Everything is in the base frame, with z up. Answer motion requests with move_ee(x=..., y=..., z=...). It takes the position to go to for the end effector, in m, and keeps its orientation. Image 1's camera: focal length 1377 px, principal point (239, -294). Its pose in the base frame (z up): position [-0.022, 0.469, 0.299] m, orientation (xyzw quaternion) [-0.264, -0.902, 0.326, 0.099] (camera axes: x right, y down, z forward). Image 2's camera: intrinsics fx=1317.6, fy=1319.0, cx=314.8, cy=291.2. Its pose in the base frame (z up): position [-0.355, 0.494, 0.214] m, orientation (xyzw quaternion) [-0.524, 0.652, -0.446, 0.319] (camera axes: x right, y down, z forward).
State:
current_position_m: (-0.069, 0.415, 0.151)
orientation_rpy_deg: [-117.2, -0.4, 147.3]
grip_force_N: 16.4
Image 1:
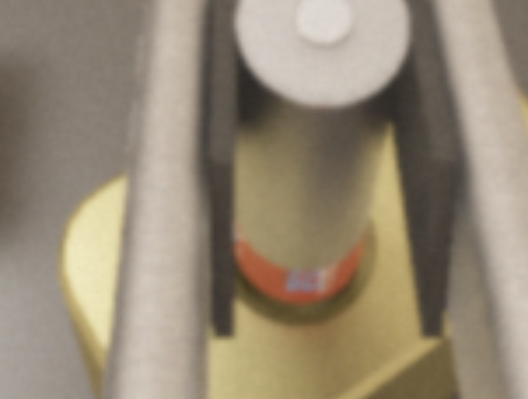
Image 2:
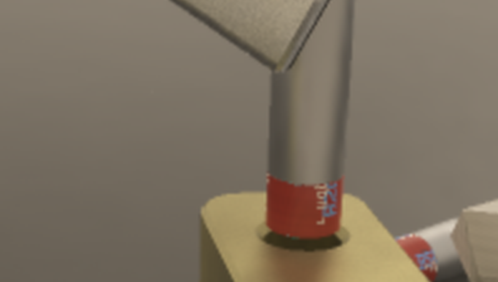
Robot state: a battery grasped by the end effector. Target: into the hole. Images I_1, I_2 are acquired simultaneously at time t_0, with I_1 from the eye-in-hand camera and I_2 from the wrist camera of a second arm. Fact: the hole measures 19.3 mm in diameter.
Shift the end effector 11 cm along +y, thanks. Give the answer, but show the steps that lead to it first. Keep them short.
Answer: Now at (-0.069, 0.415, 0.151)
Move by (0.000, 0.110, 0.000)
x: -0.069 + 0.000 = -0.069
y: 0.415 + 0.110 = 0.525
z: 0.151 + 0.000 = 0.151
Answer: move_ee(x=-0.069, y=0.525, z=0.151)
